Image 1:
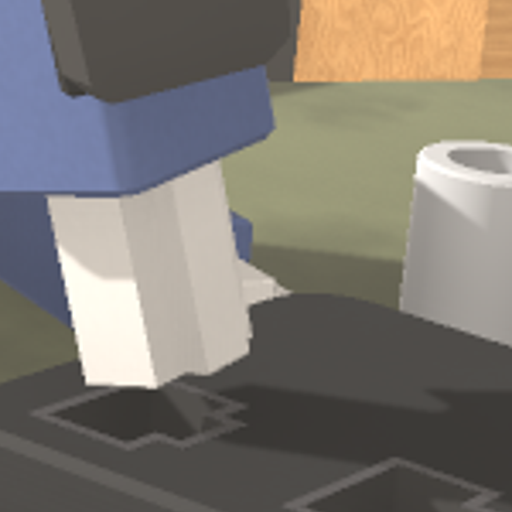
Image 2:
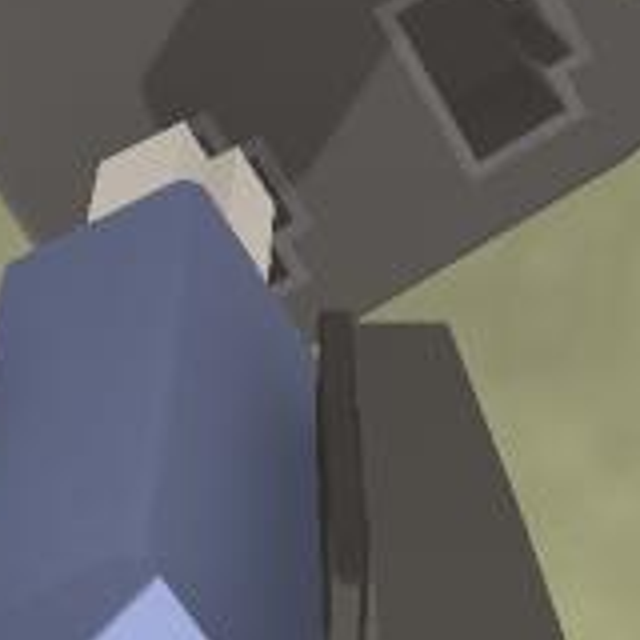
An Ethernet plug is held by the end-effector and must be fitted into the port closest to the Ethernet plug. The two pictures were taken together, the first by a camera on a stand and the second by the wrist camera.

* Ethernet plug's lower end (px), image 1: (171, 362)
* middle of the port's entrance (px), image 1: (140, 410)
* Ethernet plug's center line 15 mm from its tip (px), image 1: (131, 165)
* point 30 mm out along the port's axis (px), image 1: (177, 6)
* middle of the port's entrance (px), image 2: (203, 231)
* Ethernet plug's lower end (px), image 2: (186, 207)
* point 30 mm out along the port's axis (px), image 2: (249, 382)
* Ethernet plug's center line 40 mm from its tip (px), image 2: (131, 579)
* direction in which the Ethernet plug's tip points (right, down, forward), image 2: [0.07, -0.58, 0.81]
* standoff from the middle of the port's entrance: 3 mm
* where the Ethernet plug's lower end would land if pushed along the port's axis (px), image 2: (182, 194)
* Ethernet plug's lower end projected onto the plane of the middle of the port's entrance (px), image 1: (167, 401)

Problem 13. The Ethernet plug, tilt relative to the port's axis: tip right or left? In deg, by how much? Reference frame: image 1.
right, 16°

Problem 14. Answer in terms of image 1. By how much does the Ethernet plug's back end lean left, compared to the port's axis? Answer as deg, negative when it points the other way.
16

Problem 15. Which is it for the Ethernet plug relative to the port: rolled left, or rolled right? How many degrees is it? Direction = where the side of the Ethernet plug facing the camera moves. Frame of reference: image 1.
0°

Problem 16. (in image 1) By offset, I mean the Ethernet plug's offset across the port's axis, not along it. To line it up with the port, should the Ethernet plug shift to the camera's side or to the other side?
the camera's side

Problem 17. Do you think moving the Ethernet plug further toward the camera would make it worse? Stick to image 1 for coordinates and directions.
No

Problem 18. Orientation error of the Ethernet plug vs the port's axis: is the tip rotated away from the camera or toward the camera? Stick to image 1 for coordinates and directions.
toward

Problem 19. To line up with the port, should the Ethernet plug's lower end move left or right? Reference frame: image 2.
right

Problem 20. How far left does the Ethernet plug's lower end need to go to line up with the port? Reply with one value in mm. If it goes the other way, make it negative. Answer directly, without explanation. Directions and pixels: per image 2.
-1
